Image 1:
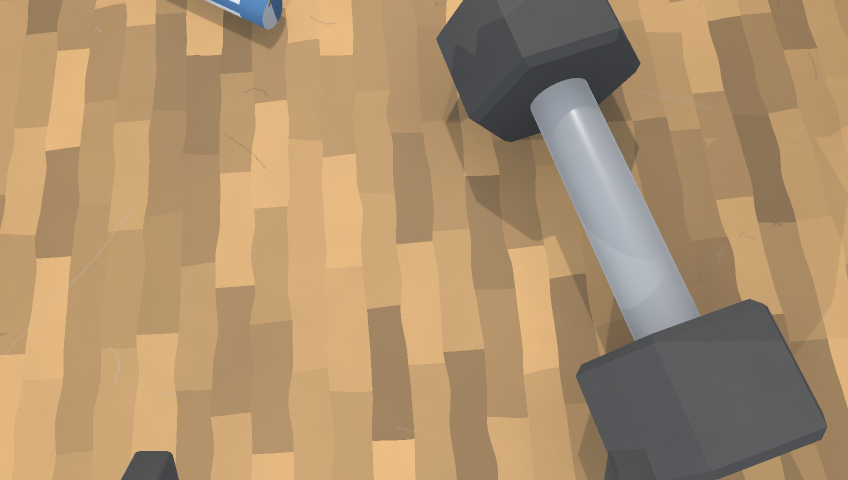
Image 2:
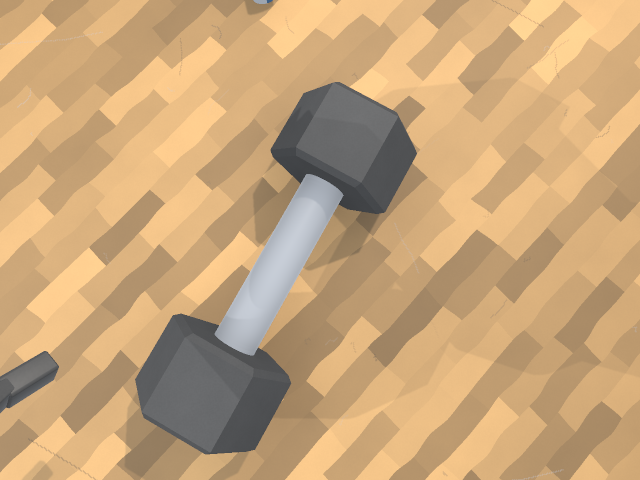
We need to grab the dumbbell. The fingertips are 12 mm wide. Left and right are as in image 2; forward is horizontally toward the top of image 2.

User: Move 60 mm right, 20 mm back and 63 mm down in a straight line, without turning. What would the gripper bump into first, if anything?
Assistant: The dumbbell
